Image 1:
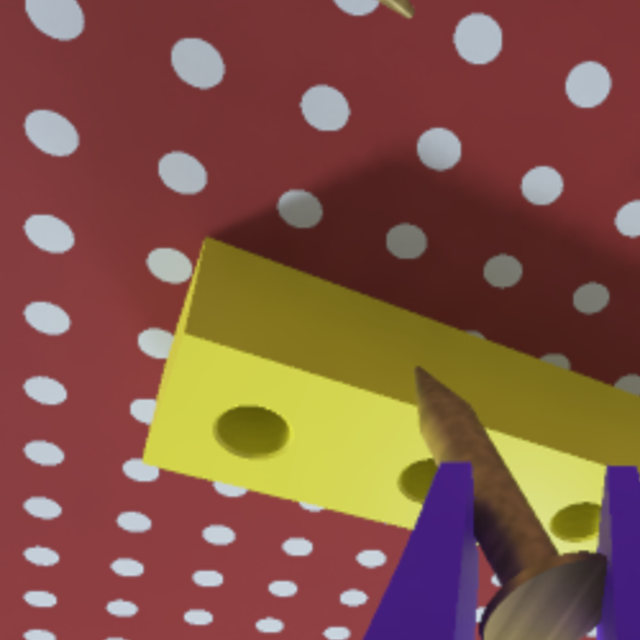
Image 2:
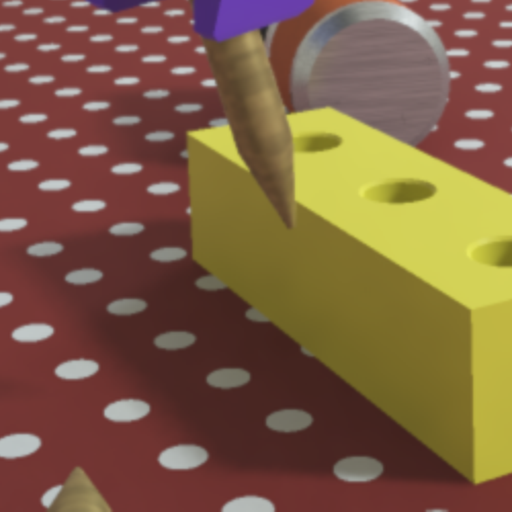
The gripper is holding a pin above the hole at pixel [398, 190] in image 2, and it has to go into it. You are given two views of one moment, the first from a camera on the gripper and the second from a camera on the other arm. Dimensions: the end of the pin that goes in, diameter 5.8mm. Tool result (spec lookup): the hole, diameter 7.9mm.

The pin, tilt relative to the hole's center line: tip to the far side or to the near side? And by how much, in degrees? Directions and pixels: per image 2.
Near side, 9 deg

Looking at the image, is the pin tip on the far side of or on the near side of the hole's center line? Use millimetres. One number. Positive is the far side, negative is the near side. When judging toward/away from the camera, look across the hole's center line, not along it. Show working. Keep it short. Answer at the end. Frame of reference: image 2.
Image 2: tip at (292, 227), hole at (398, 190)
Image 1: tip at (417, 369), hole at (432, 482)
Let g be the gap along the axis, d the offset away from image 2's camera, and s the offset to the right in image 2
s ≈ -11.3 mm
In image 2 it looks -3.5 mm out along the axis: 0.95 g + 0.32 d + 0.01 s = -3.5
In image 1 it looks -1.0 mm across the axis (right is positive): 0.59 d - 0.81 s = -1.0
Solving: g = 2.2 mm, d = -17.2 mm
Answer: -17.2

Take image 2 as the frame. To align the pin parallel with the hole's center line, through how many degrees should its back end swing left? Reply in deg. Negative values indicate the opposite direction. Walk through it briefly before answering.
Tip at (292, 227)
10 mm back along its center line: (261, 132)
If it were straight, that would be at (288, 131)
The difference has a component of 27.6 px left
At about 10.01 px/mm, that's 27.6 / 10.01 = 2.8 mm
Its back end leans asin(2.8 / 10) = 16° that way, so its tip points right
Answer: -16

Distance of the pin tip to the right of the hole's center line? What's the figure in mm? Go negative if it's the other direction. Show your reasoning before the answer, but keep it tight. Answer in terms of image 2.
Tip at (292, 227), hole at (398, 190)
Gap along the axis ≈ 2.3 mm
Pushed straight in, it lands at (293, 249)
Its miss has a component of 106.6 px left
Scale that way ≈ 9.43 px/mm
Offset = 106.6 / 9.43 = 11.3 mm
Answer: -11.3
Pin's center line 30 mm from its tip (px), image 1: (535, 579)
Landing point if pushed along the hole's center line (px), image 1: (417, 355)

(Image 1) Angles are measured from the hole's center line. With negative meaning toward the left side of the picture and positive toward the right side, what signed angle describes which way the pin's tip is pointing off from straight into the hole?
-18°

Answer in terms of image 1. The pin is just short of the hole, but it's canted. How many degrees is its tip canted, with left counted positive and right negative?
+18°
